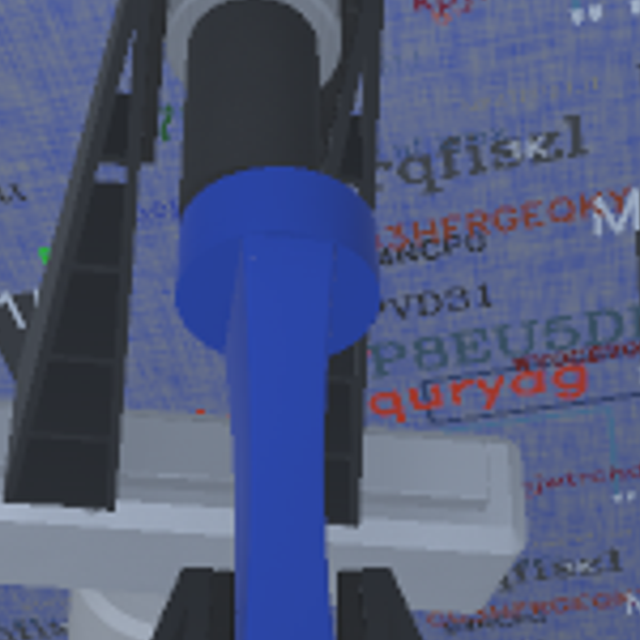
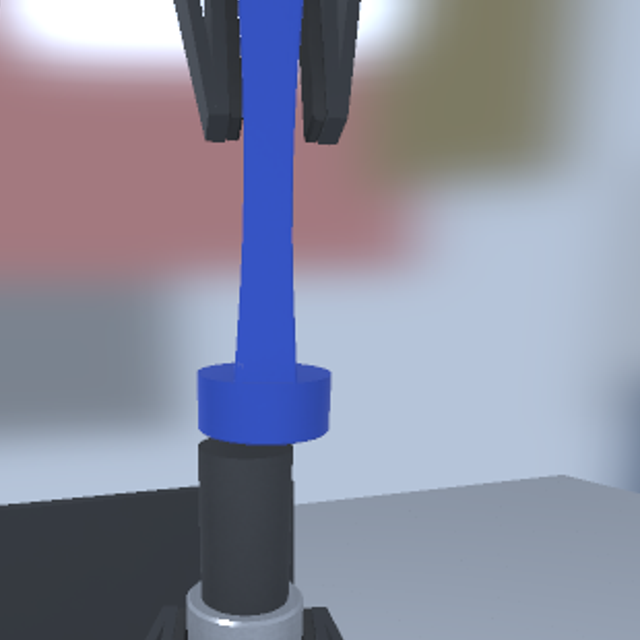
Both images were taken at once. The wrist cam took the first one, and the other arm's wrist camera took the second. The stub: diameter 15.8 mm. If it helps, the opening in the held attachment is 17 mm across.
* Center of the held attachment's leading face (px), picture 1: (277,236)
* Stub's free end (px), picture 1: (250,218)
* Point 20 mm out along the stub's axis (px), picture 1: (248,363)
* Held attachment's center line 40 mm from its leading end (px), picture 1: (278,558)
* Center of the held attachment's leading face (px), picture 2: (263,428)
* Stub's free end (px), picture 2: (245,445)
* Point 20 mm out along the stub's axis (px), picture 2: (246,319)
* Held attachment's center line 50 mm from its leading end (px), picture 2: (268,70)
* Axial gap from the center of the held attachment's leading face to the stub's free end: 2.8 mm
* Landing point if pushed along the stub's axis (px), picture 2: (263,444)
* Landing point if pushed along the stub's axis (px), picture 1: (277,217)
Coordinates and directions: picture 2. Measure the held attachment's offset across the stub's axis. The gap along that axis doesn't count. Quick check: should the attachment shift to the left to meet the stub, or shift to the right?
It should shift to the left.
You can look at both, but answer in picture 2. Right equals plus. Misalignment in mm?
2.9 mm
